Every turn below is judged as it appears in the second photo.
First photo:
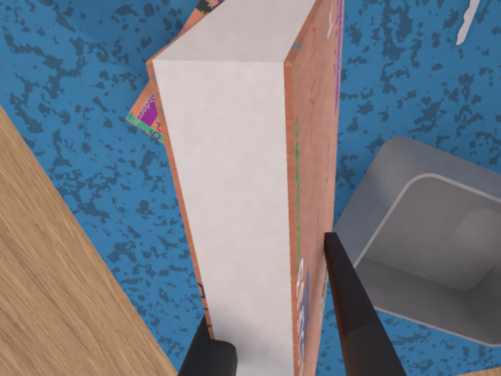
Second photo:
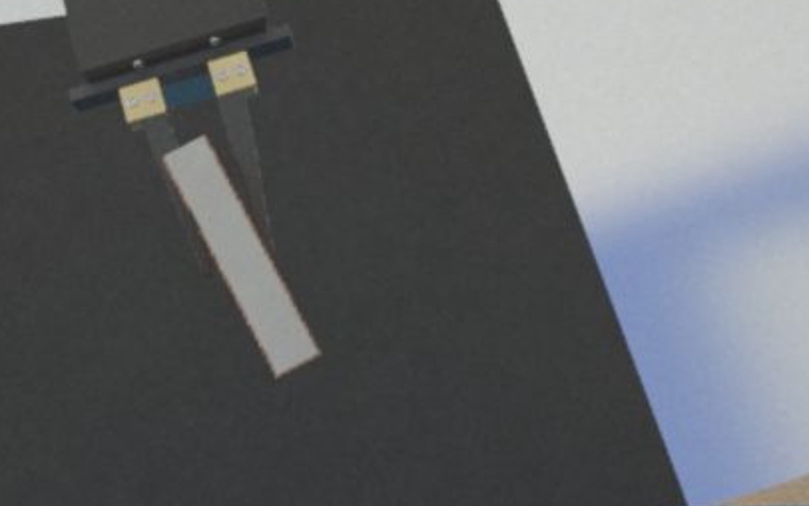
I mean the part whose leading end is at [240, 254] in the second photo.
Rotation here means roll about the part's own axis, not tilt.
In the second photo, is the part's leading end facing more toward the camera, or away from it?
Toward
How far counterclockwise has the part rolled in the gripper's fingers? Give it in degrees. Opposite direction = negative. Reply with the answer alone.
11
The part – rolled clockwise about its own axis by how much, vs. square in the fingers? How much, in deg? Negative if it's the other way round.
-11
